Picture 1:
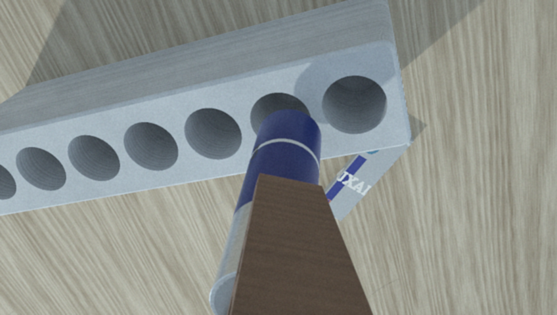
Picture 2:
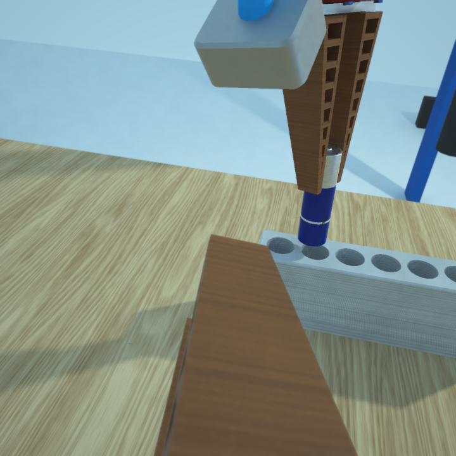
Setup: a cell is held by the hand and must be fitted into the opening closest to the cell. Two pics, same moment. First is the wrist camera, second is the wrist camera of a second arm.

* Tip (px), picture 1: [289, 137]
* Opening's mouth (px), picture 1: [280, 120]
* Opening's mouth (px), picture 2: [314, 251]
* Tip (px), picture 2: [311, 238]
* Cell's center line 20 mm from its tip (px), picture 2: [315, 215]
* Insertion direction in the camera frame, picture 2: [-0.06, 0.83, 0.55]
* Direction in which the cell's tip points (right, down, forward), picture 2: [-0.02, 0.84, 0.54]
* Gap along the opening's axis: 8.8 mm
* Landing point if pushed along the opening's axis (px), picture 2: [309, 248]
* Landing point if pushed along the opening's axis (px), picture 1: [293, 124]

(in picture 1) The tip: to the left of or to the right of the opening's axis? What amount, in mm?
Right, 4.6 mm

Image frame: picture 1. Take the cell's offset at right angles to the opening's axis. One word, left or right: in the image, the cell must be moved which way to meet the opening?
left

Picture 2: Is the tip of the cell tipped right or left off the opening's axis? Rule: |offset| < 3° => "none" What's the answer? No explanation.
none

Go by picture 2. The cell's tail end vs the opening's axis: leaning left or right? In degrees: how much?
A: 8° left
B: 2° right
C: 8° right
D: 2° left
D
